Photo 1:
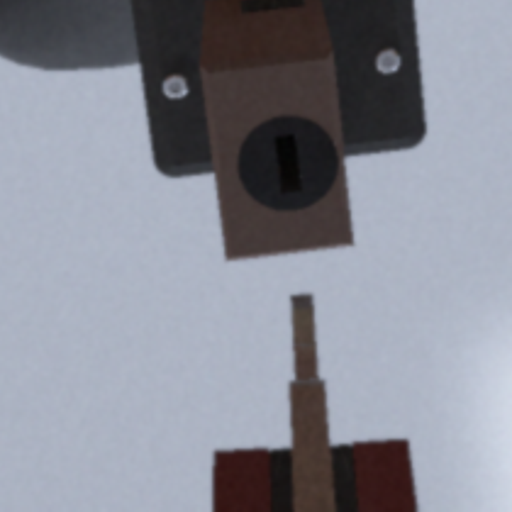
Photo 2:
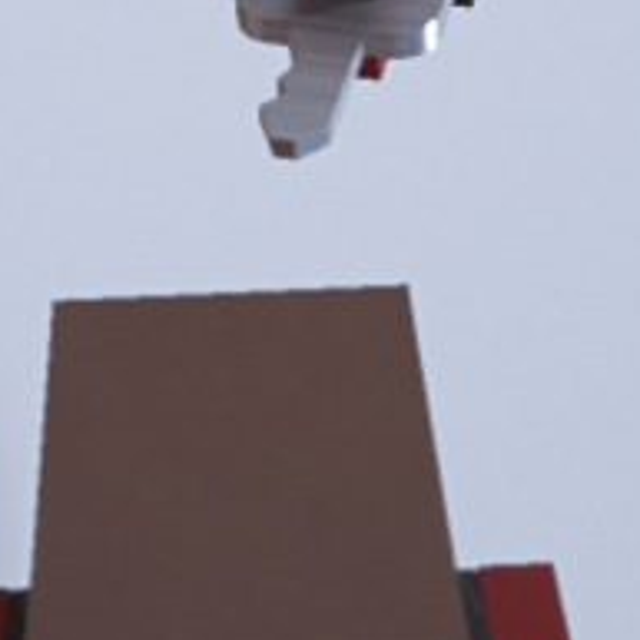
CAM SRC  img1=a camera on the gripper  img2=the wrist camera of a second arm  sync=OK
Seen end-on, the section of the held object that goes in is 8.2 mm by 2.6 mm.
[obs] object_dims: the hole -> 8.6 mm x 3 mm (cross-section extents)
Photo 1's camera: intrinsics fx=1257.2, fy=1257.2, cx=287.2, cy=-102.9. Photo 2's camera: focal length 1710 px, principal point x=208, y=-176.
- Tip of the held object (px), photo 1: x=302, y=301
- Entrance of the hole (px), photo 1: x=288, y=163
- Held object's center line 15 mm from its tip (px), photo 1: x=308, y=409
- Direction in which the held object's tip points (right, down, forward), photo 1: [-0.04, -0.49, 0.87]
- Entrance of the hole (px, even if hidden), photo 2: x=242, y=371
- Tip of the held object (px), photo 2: x=283, y=149
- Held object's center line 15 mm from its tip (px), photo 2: x=319, y=56
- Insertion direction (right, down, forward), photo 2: [0.02, 0.49, -0.87]
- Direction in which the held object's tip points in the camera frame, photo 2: [-0.30, 0.51, -0.80]
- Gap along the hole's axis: 29 mm
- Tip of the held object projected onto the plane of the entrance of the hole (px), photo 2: x=303, y=368
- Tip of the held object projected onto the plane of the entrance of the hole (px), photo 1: x=291, y=198
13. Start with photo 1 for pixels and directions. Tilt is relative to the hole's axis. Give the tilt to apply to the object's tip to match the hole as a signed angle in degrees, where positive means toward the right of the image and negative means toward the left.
-2°
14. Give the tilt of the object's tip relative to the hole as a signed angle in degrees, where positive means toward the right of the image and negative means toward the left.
+2°
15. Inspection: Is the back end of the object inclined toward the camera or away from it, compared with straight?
The back end is inclined 19° away from the camera.
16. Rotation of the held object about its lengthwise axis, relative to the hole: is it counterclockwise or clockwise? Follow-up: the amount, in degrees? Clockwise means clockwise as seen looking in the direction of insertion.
3° clockwise
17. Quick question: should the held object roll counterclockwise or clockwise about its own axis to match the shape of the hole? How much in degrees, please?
3° counterclockwise
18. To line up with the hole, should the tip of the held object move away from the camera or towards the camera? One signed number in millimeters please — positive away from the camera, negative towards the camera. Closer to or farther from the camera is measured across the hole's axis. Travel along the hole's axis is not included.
-5
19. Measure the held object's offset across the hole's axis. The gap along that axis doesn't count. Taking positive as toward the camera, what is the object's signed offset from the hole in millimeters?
-5 mm
